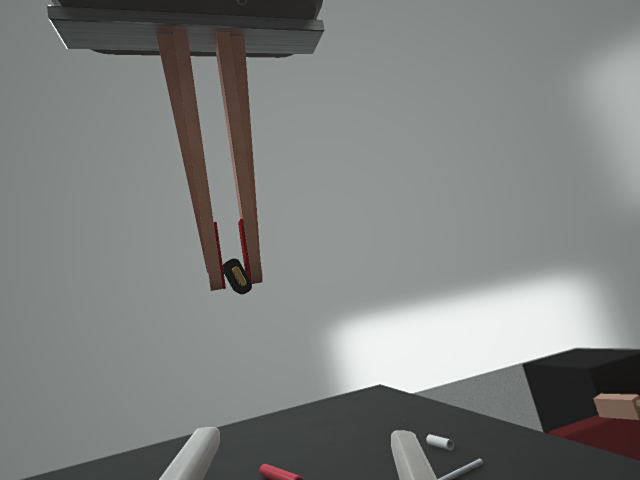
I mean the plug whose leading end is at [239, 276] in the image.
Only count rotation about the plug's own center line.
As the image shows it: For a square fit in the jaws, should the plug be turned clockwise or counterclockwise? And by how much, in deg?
20° clockwise
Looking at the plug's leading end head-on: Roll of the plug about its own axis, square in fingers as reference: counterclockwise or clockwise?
Counterclockwise
